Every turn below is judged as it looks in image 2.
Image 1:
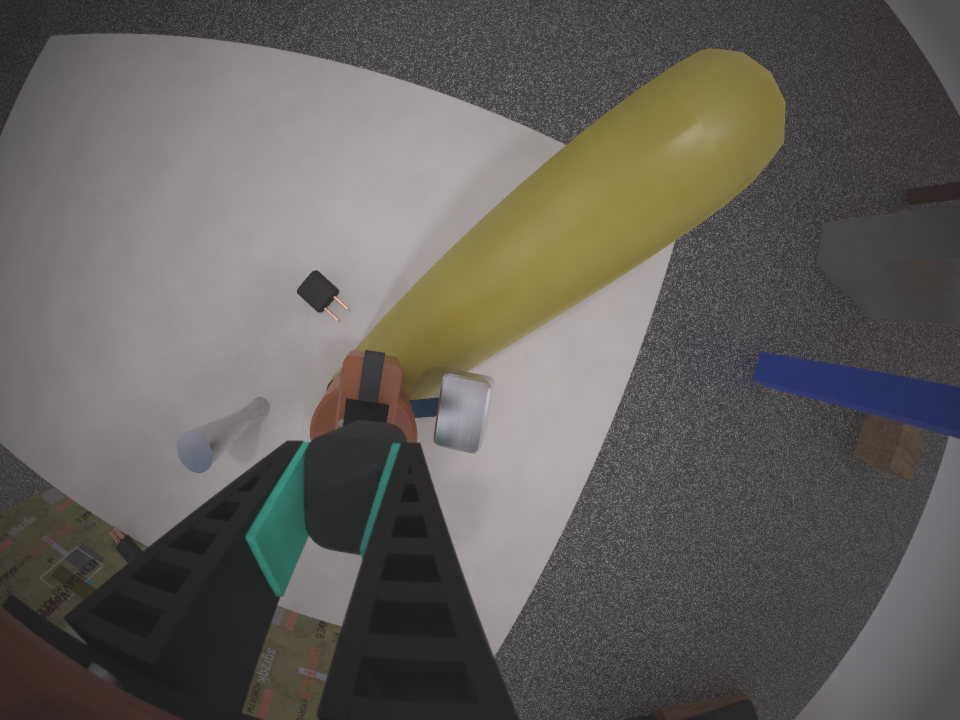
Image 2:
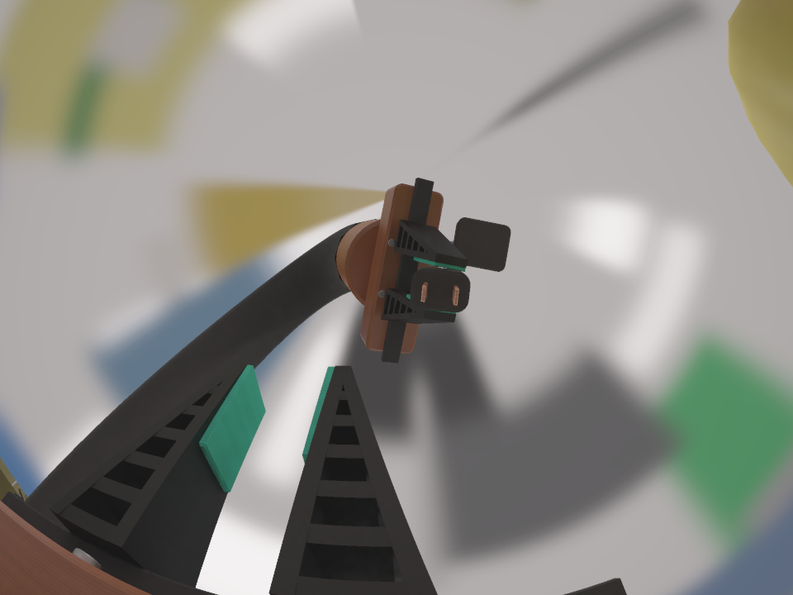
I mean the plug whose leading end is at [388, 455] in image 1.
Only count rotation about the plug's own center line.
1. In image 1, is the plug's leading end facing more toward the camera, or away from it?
away
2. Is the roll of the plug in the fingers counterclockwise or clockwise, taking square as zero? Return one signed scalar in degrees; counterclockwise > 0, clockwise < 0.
5.9
